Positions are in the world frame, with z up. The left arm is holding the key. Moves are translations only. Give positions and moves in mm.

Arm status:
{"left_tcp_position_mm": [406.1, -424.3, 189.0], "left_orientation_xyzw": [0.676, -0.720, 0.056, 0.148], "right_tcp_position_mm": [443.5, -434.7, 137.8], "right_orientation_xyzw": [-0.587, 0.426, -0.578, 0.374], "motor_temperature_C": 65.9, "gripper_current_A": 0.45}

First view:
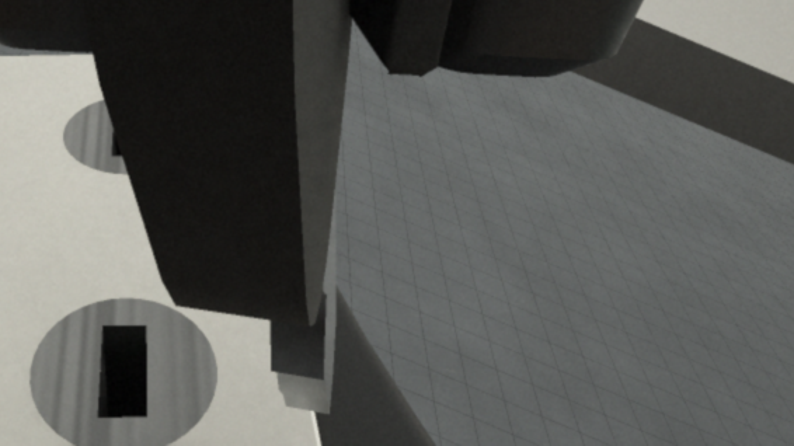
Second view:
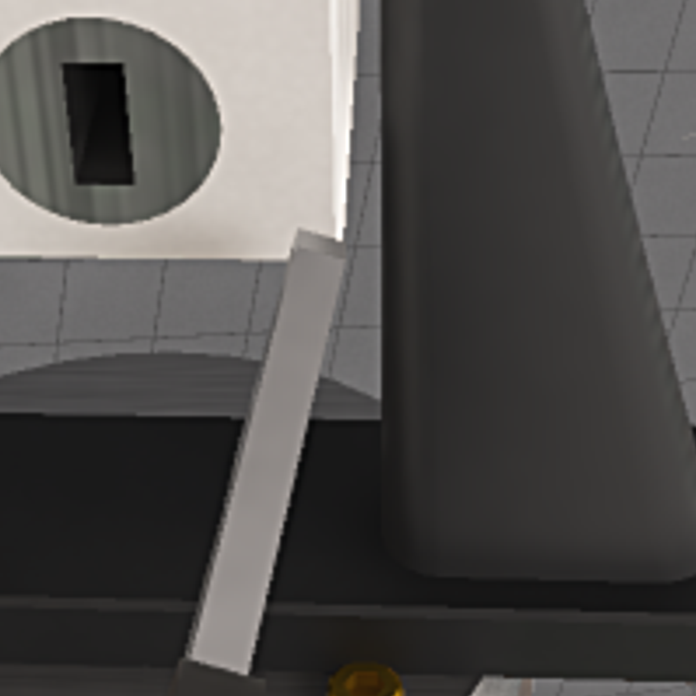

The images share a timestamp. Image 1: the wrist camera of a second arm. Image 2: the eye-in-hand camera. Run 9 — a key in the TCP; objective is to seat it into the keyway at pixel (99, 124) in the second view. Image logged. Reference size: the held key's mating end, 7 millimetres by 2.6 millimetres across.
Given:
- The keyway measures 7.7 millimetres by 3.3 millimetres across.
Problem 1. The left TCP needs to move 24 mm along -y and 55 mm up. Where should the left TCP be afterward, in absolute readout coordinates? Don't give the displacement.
[406.1, -448.3, 244.0]
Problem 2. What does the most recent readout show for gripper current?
0.45 A
